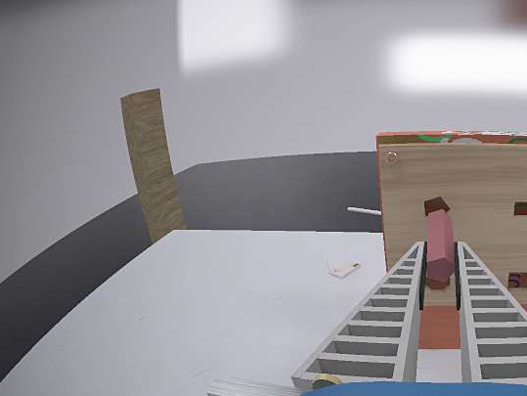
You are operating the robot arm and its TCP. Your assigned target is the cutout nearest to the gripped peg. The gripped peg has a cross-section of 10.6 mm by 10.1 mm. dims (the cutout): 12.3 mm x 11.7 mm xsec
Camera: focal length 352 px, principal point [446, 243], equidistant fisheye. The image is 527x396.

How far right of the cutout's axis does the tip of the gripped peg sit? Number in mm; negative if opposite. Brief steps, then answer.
Leading end at [438, 220], cutout at [436, 209]
Gap along the axis ≈ 3.7 mm
Pushed straight in, it lands at [439, 216]
Its miss has a component of 3.3 px right
Scale that way ≈ 2.27 px/mm
Offset = 3.3 / 2.27 = 1.5 mm
Final answer: 1.5
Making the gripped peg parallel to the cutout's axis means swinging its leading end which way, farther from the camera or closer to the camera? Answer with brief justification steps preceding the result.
Leading end at [438, 220]
30 mm back along its center line: [439, 258]
If it were straight, that would be at [437, 252]
The difference has a component of 5.6 px farther from the camera
At about 2.45 px/mm, that's 5.6 / 2.45 = 2.3 mm
Its back end leans asin(2.3 / 30) = 4° that way, so its leading end points closer to the camera
Final answer: Farther
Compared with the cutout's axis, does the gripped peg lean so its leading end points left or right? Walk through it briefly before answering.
Leading end at [438, 220]
30 mm back along its center line: [439, 258]
If it were straight, that would be at [437, 252]
The difference has a component of 2.3 px right
At about 2.79 px/mm, that's 2.3 / 2.79 = 0.8 mm
Its back end leans asin(0.8 / 30) = 2° that way, so its leading end points left
Final answer: Left
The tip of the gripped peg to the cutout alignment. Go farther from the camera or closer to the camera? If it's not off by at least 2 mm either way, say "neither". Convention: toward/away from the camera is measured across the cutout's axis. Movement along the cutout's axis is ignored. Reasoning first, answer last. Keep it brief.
Leading end at [438, 220], cutout at [436, 209]
Gap along the axis ≈ 3.7 mm
Pushed straight in, it lands at [439, 216]
Its miss has a component of 7.0 px farther from the camera
Scale that way ≈ 2.1 px/mm
Offset = 7.0 / 2.1 = 3.3 mm
Final answer: Closer
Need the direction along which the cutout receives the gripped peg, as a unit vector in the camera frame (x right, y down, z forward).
[-0.01, -0.45, 0.89]
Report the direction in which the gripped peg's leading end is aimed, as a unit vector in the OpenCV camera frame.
[-0.03, -0.52, 0.85]
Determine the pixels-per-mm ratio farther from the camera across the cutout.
2.1
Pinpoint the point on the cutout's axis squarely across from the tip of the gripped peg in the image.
[435, 212]
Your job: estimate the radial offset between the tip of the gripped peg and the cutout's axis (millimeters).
3.6 mm
